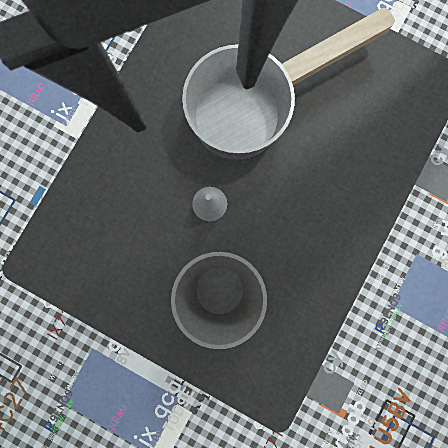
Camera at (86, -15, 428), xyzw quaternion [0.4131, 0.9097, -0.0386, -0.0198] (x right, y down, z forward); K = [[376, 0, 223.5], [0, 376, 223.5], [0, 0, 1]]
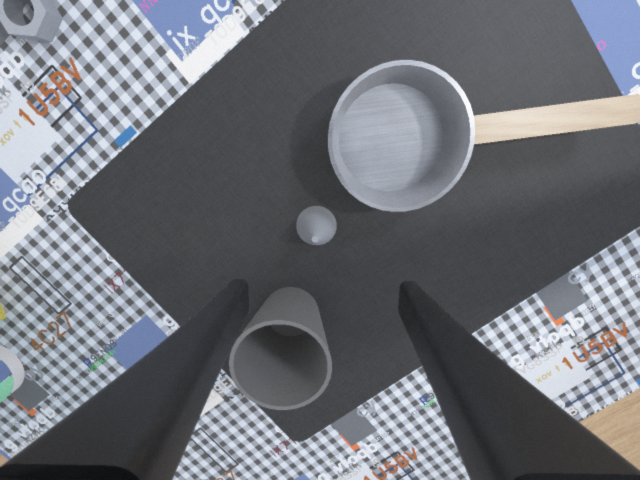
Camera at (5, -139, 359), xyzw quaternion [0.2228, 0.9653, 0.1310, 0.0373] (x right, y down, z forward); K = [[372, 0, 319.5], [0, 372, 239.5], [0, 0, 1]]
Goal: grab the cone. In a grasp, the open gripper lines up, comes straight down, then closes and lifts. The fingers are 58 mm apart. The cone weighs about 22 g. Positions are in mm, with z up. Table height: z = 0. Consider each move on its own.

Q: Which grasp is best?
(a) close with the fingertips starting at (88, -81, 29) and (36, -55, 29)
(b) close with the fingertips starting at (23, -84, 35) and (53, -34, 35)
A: (a)

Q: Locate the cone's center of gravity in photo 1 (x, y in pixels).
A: (209, 202)

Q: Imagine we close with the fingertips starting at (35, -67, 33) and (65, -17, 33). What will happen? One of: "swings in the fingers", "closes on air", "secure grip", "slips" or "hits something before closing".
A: hits something before closing

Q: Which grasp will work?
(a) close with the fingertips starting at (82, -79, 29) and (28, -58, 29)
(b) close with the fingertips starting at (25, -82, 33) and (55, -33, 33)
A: (a)

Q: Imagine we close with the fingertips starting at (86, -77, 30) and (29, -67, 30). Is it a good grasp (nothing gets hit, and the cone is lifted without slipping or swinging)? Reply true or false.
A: true

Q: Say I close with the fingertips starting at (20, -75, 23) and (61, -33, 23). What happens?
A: A finger catches its edge, and pushes it aside.

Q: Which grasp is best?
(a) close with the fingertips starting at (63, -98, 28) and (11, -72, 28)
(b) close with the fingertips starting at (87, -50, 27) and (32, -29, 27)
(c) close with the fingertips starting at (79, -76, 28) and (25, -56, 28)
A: (c)

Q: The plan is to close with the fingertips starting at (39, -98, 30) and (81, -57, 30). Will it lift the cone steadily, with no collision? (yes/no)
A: no
